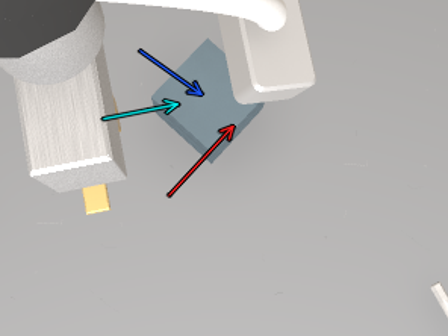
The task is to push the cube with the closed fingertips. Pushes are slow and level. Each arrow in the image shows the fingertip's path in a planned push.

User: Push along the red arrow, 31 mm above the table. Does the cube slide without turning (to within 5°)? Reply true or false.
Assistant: false
